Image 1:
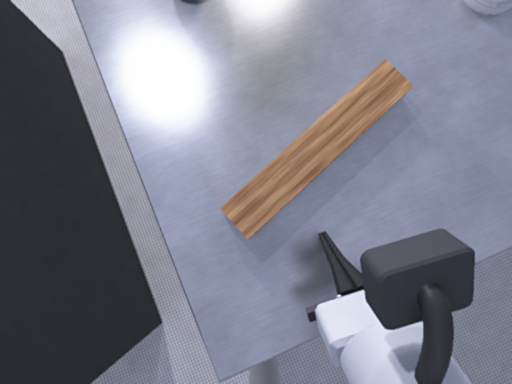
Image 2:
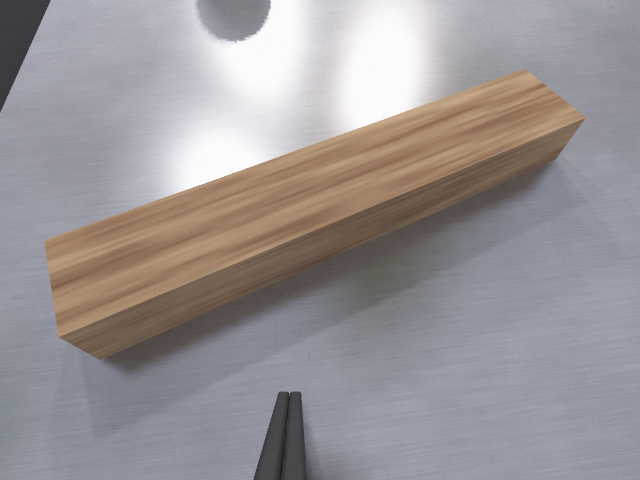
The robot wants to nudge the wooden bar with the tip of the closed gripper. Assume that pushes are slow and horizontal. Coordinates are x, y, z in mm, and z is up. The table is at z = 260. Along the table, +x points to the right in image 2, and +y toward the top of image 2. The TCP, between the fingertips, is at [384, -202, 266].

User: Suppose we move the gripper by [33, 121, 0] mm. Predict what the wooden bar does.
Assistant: It slides along with almost no turn.
